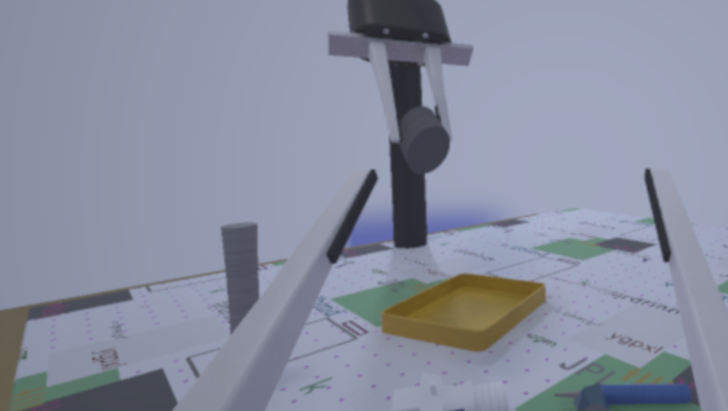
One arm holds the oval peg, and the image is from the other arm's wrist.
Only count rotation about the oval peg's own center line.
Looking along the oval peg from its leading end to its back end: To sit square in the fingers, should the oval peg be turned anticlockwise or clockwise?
anticlockwise
